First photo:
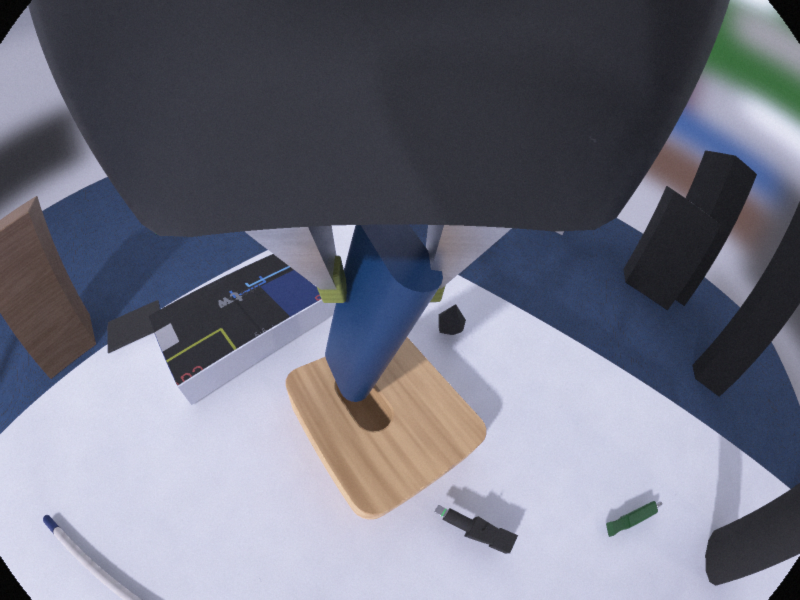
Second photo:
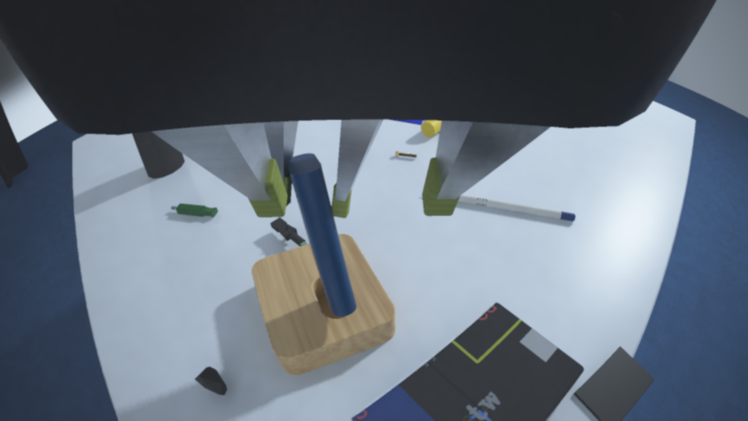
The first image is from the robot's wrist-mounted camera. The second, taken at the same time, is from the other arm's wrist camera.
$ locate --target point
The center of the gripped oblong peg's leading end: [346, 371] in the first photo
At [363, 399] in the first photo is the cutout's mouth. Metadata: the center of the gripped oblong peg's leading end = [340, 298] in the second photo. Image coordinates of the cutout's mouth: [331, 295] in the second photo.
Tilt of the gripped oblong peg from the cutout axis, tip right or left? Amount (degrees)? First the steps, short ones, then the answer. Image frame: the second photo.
Tip at [340, 298]
50 mm back along its center line: [319, 225]
If it were straight, that would be at [328, 236]
The difference has a component of 7.1 px left
At about 1.98 px/mm, that's 7.1 / 1.98 = 3.6 mm
Its rear end leans asin(3.6 / 50) = 4° that way, so its tip points right
=> Right, 4°
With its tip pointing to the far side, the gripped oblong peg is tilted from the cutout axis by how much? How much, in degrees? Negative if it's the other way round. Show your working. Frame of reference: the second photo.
Tip at [340, 298]
50 mm back along its center line: [319, 225]
If it were straight, that would be at [328, 236]
The difference has a component of 14.6 px to the far side
At about 1.3 px/mm, that's 14.6 / 1.3 = 11.2 mm
Its rear end leans asin(11.2 / 50) = 13° that way, so its tip points to the near side
=> -13
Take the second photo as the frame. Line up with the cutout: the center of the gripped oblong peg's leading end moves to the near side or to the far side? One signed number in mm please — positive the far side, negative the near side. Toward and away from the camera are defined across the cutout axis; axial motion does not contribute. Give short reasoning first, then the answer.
The second photo: tip at [340, 298], cutout at [331, 295]
The first photo: tip at [346, 371], cutout at [363, 399]
Let g be the gap along the axis, d the offset away from the second photo's camera, and s the offset to the right in the second photo
s ≈ 4.8 mm
In the second photo it looks -2.9 mm out along the axis: 0.63 g + 0.78 d - 0.01 s = -2.9
In the first photo it looks 12.8 mm out along the axis: 0.49 g - 0.78 d - 0.39 s = 12.8
Solving: g = 10.6 mm, d = -12.2 mm
=> 12.2
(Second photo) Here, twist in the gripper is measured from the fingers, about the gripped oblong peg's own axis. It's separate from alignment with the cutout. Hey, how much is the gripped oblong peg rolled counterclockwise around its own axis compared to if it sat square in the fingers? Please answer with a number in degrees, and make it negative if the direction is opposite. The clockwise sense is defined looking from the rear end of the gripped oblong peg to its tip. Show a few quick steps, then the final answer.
Across its tip, its midline runs from [328, 302] to [351, 294]
Square in the fingers, that would run from [328, 298] to [352, 298]
So it's rolled about 28° counterclockwise
=> 28
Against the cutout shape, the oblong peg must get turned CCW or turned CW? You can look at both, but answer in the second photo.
CCW
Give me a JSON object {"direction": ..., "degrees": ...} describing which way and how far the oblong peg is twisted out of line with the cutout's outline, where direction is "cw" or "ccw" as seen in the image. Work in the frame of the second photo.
{"direction": "cw", "degrees": 4}
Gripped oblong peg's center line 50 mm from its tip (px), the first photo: [369, 315]
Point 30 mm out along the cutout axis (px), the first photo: [367, 365]
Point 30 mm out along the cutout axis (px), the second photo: [324, 262]
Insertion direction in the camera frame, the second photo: [0.04, 0.77, 0.63]
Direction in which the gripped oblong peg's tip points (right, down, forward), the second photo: [0.16, 0.88, 0.45]
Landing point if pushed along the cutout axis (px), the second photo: [342, 308]
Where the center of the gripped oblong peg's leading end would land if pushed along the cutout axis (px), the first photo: [346, 382]
